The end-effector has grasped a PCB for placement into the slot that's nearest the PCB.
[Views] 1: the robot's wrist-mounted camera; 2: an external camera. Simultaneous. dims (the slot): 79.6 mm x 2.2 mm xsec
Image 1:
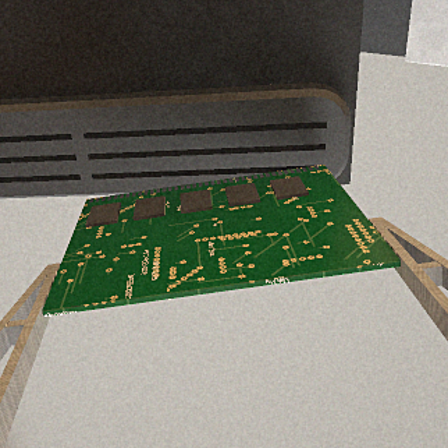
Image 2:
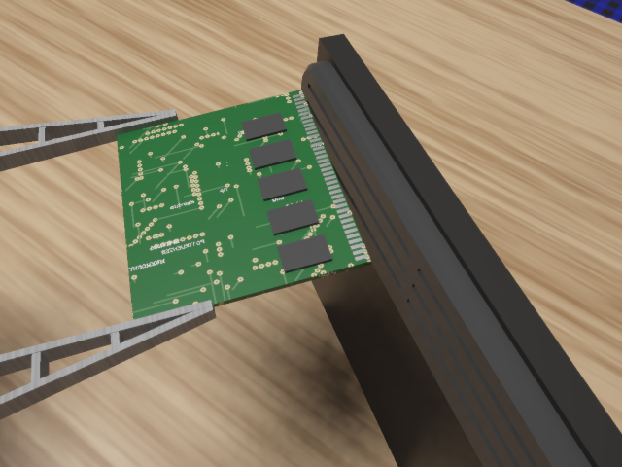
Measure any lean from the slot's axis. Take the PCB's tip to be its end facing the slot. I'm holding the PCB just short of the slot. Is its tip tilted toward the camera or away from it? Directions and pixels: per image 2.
Toward the camera.

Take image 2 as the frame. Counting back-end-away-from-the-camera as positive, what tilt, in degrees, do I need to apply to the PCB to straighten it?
-12 degrees

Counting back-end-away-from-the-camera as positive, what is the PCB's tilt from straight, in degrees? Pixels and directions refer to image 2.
12 degrees
